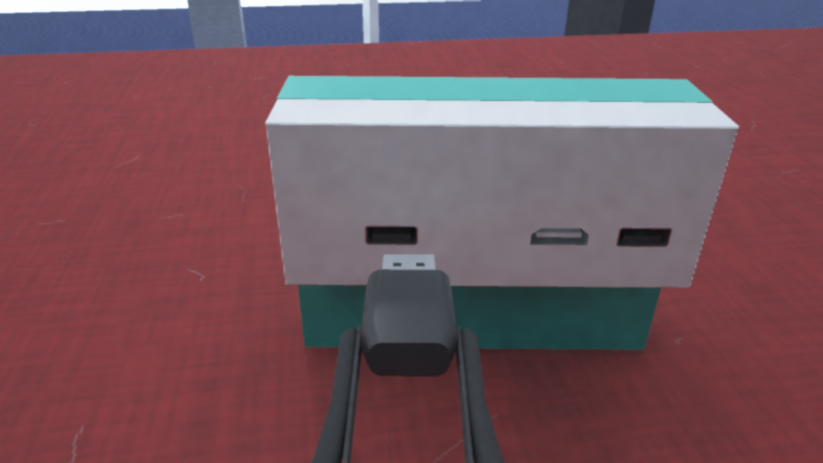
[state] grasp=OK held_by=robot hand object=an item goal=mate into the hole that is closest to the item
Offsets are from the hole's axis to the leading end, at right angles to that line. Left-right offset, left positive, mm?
-4.4 mm

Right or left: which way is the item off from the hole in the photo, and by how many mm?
Right, 4.4 mm

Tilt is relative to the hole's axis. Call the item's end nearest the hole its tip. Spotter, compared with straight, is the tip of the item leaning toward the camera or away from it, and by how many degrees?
Away from the camera, 9°

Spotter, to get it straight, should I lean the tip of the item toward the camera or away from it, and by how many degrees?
Toward the camera, 9°

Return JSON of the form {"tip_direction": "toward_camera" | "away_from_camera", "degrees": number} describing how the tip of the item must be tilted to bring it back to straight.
{"tip_direction": "toward_camera", "degrees": 9}

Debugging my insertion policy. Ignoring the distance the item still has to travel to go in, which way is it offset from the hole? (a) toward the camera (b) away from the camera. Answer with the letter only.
b

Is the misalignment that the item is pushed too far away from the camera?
Yes
